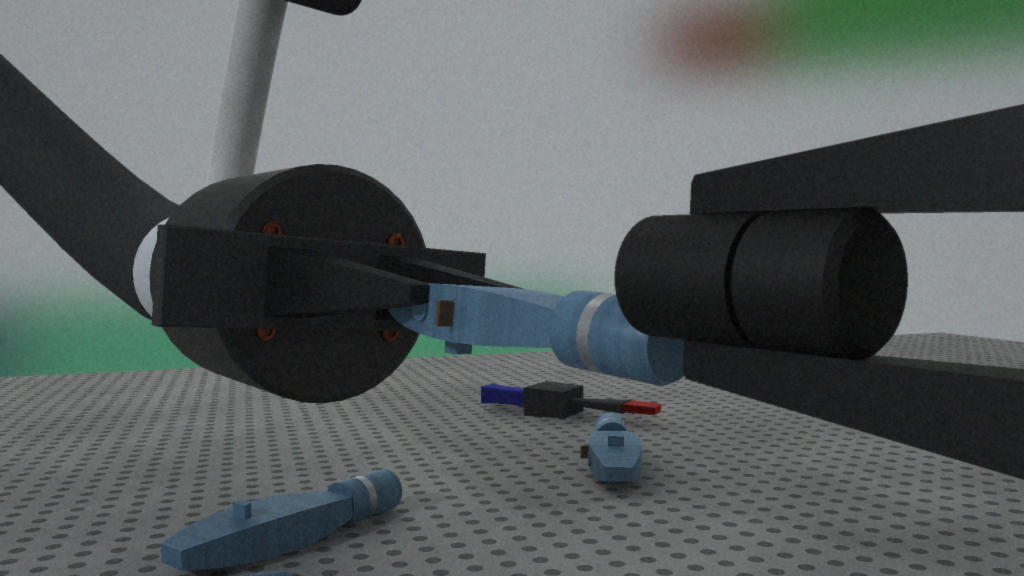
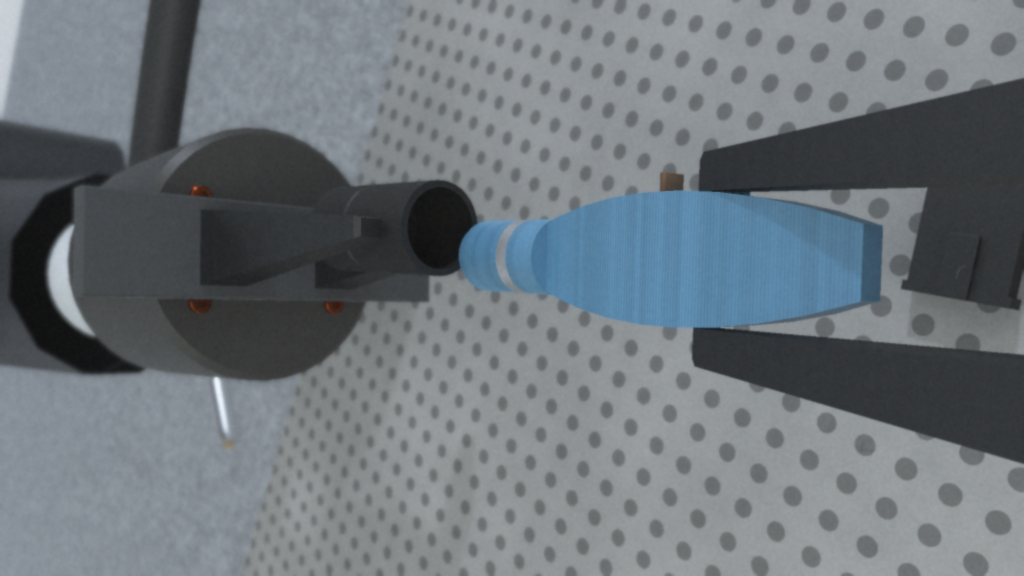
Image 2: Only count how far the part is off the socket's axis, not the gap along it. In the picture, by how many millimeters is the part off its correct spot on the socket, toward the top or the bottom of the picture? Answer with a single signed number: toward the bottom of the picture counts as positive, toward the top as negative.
+5.0 mm
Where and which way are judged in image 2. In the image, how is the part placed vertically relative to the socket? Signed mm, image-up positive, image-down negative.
-5.0 mm
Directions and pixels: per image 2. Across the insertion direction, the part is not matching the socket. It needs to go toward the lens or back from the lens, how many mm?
Toward the lens, 9.8 mm.
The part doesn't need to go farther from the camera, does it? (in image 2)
No, it doesn't.
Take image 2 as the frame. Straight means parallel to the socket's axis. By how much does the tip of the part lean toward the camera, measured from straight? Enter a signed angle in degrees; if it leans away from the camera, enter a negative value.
-2°
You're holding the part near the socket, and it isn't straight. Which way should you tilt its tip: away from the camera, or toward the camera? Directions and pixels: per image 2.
toward
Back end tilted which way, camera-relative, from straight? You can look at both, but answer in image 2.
Toward the camera.
